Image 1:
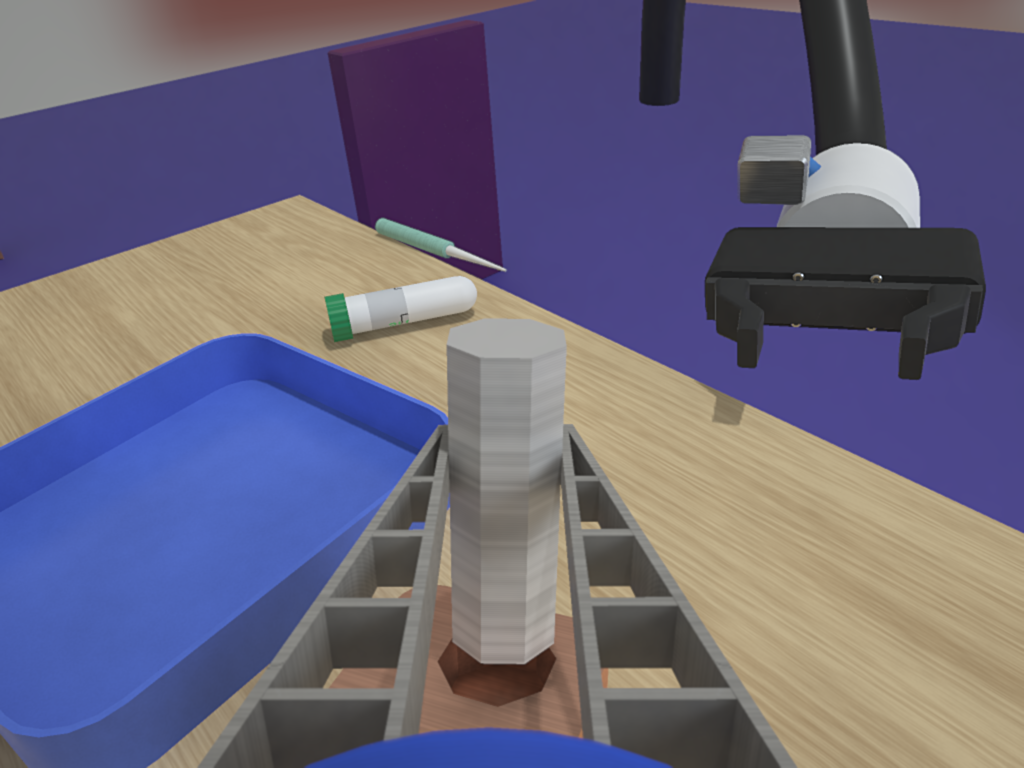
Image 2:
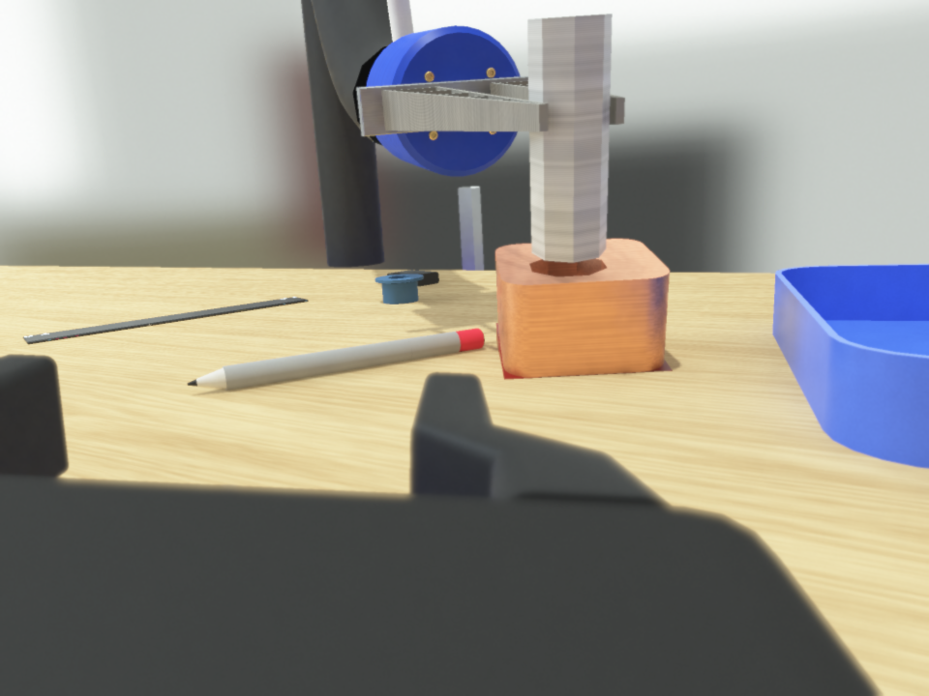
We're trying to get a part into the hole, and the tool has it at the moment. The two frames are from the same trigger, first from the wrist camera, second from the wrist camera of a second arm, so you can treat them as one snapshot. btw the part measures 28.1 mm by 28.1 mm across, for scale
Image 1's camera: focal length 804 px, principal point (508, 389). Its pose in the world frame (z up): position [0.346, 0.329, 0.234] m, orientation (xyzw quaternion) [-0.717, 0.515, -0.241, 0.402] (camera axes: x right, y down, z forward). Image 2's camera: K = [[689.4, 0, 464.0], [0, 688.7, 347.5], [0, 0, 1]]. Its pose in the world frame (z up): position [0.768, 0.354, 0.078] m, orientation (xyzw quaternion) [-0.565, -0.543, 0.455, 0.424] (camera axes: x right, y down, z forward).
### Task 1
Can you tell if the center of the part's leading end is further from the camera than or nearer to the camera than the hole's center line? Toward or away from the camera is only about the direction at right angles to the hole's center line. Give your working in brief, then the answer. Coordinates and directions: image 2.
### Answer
Image 2: tip at (568, 251), hole at (567, 265)
Image 1: tip at (503, 628), hole at (497, 660)
Let g be the gap along the axis, d the offset away from image 2's camera, and s the offset to the right in image 2
s ≈ 0.5 mm
In image 2 it looks 6.0 mm out along the axis: 0.96 g + 0.27 d = 6.0
In image 1 it looks 8.4 mm out along the axis: 0.72 g - 0.6 d + 0.36 s = 8.4
Solving: g = 7.6 mm, d = -4.6 mm
So: nearer
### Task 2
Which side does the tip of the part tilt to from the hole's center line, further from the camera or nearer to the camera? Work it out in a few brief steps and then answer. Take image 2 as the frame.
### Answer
If it were straight, the part would be seen about 75° from end-on
It's seen about 73° from end-on
Its back end leans 75 - 73 = 2° nearer to the camera, so its tip points further from the camera
So: further
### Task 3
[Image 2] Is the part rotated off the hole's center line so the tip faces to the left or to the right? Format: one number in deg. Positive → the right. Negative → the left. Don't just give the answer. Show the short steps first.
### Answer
Tip at (568, 251)
50 mm back along its center line: (569, 125)
If it were straight, that would be at (569, 124)
The difference has a component of 0.1 px to the left
At about 2.64 px/mm, that's 0.1 / 2.64 = 0.0 mm
Its back end leans asin(0.0 / 50) = 0° that way
So: 0
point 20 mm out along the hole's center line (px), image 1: (495, 604)
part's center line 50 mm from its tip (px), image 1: (505, 473)
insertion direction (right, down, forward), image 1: [0.01, 0.90, 0.43]
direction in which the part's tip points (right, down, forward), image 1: [-0.01, 0.92, 0.40]
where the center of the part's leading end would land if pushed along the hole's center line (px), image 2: (568, 268)
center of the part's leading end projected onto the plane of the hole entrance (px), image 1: (503, 648)
